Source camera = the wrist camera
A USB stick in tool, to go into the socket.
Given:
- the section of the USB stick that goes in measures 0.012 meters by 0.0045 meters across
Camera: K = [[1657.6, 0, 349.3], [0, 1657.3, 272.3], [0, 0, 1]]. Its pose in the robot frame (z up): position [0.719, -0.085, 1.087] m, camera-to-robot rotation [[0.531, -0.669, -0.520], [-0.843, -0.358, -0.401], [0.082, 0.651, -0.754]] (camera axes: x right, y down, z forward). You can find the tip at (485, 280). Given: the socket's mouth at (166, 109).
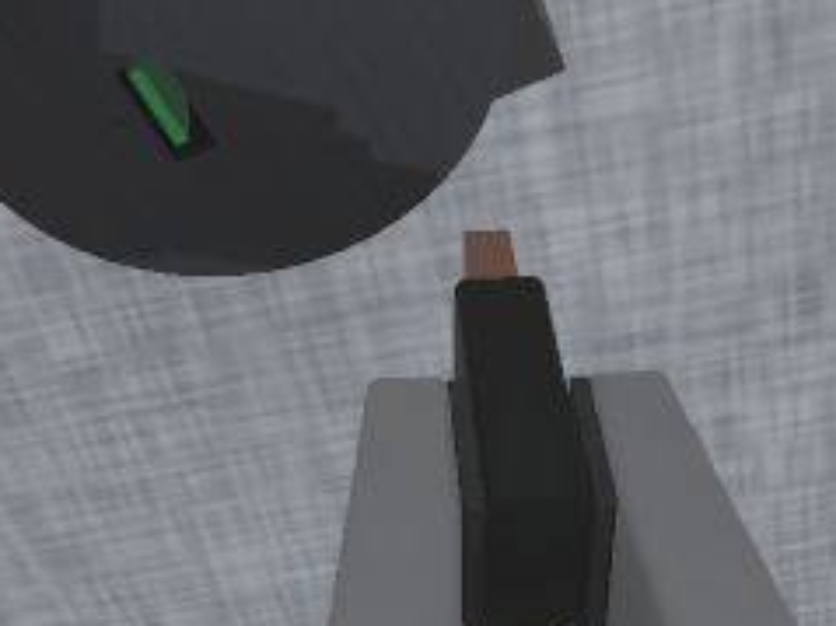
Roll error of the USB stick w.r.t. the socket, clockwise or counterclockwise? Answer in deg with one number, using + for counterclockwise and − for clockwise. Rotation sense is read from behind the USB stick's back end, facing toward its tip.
-24

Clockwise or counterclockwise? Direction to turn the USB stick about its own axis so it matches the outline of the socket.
counterclockwise

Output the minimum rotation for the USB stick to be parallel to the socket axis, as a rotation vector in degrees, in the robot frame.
[7, -5, 0]

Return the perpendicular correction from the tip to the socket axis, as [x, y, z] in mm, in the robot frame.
[-3.0, 34.3, 0.0]

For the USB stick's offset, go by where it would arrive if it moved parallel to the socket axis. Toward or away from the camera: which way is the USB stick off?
Away from the camera

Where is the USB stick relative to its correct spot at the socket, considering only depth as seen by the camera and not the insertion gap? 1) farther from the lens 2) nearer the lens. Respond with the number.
1

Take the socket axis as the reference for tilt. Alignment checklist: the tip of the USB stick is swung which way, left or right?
right

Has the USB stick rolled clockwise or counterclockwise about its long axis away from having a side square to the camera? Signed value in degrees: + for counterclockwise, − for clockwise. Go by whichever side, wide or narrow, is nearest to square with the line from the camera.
-9

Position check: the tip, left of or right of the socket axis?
right

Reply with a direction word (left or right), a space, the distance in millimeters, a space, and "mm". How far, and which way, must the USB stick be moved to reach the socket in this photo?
left 29 mm

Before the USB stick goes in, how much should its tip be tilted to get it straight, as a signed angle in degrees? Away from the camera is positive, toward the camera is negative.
-8°

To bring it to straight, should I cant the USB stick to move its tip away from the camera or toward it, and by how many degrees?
Tip toward the camera, 8°

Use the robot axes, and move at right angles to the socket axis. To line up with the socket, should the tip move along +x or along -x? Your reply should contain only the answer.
-x

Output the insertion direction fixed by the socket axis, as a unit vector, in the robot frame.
[0.00, 0.00, -1.00]

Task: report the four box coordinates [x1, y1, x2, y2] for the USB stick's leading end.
[461, 228, 509, 330]

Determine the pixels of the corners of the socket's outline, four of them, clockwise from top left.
(113, 72), (157, 52), (218, 144), (175, 162)

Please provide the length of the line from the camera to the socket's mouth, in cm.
16.3 cm

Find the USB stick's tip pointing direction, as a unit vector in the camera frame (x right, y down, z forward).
[-0.02, -0.54, 0.84]

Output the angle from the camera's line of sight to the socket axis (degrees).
35

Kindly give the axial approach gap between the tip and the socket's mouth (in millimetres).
10

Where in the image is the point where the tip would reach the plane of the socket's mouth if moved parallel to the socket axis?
(471, 218)

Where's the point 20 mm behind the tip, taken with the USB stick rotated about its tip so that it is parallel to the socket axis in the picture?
(516, 424)
